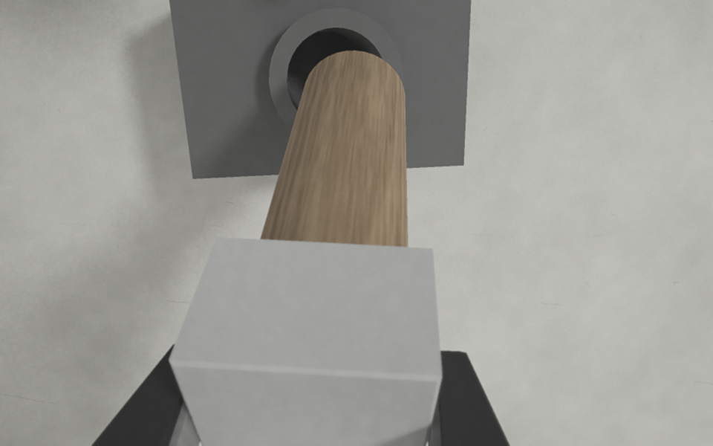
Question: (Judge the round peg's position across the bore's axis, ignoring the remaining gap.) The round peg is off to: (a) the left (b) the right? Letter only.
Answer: b
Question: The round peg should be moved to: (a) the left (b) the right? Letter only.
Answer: a
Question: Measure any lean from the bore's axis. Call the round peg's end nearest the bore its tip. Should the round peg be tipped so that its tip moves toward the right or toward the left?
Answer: Its tip should move toward the left.
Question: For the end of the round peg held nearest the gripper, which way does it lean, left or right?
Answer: left
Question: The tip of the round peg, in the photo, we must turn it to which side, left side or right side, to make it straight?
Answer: left
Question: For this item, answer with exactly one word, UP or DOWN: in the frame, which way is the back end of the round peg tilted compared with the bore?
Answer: DOWN
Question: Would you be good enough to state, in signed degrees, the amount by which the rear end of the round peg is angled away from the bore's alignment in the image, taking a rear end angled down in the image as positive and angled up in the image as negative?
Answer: +22°
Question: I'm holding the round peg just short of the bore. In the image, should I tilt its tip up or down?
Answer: Down
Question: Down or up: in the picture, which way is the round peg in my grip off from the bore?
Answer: down
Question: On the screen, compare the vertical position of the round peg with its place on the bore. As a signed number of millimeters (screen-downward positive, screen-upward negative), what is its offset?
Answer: +4 mm
